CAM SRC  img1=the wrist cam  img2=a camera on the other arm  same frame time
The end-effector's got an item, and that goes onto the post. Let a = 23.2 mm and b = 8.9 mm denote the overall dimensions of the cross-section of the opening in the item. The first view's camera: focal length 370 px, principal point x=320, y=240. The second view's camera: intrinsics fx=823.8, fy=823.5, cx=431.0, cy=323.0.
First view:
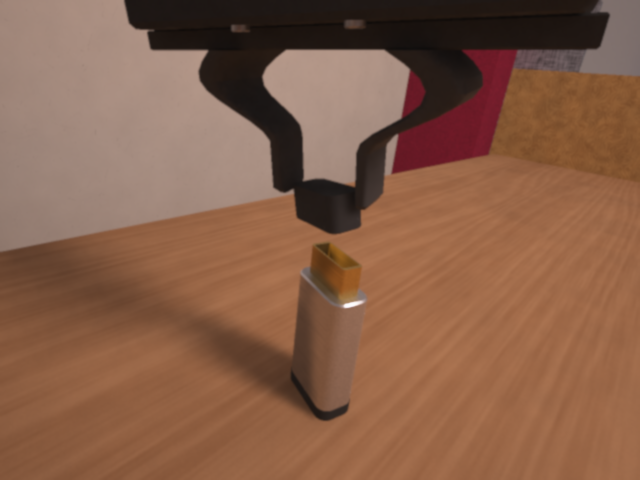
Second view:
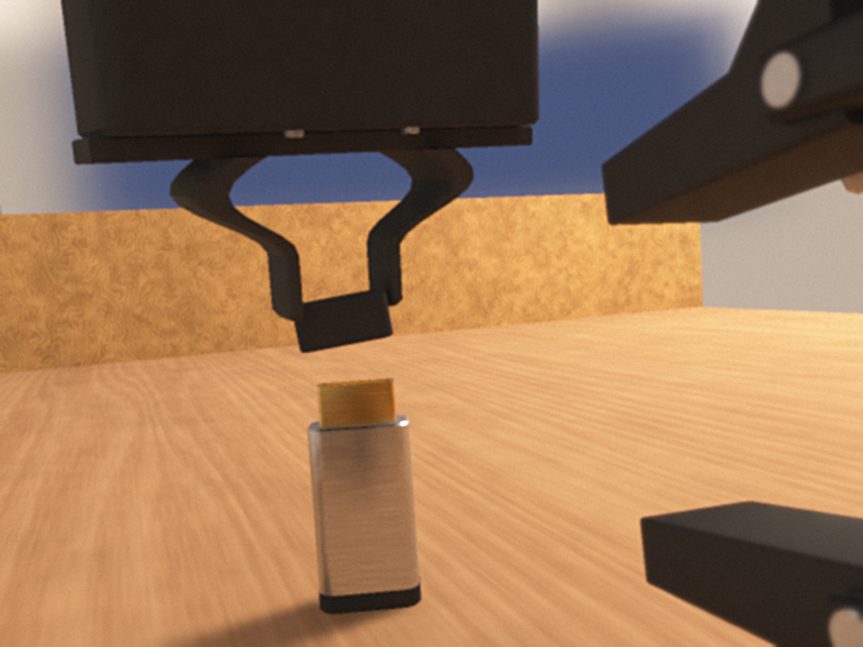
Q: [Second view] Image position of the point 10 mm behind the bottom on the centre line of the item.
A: x=340, y=307

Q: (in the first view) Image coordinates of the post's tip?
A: x=336, y=254

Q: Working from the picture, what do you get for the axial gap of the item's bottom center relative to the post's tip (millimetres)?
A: 13.0

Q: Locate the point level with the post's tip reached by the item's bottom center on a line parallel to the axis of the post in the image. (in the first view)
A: x=323, y=254

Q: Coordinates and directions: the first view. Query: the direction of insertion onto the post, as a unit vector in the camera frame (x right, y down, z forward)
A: [-0.10, 0.91, 0.40]

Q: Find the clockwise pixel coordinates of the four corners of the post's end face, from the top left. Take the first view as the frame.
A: x=311, y=243, x=329, y=241, x=363, y=266, x=344, y=270

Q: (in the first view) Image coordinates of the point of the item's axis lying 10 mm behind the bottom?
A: x=325, y=193

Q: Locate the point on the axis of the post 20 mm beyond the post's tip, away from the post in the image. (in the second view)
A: x=350, y=315

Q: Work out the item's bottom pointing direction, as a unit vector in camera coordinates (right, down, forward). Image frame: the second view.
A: [0.18, 0.96, 0.21]

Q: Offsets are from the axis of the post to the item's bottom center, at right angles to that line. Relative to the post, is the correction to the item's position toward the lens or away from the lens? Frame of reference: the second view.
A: Away from the lens

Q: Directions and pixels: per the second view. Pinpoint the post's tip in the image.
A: x=355, y=382

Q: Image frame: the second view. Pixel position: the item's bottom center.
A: x=347, y=340

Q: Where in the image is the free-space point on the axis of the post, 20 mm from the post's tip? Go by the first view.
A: x=343, y=202

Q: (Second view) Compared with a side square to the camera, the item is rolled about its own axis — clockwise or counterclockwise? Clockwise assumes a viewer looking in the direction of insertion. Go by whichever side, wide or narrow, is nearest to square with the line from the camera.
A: Clockwise

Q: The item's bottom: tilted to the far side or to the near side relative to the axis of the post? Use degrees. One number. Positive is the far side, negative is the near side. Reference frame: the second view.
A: 8

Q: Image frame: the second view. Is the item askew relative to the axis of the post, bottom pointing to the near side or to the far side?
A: Far side

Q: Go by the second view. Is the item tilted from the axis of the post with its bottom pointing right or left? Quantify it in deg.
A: 7 deg right

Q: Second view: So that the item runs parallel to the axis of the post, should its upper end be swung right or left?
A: Right

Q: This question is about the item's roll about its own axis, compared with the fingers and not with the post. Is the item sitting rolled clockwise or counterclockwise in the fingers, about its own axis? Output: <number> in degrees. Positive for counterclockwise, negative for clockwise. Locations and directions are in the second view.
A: -28

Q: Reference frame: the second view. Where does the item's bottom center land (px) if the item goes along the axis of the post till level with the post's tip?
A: x=350, y=385

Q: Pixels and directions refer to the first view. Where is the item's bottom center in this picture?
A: x=327, y=221

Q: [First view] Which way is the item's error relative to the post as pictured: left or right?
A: Left

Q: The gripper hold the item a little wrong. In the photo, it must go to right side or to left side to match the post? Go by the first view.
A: Right side

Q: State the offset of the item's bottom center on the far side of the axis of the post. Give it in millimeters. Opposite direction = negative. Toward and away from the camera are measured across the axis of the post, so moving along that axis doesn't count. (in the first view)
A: -1.6
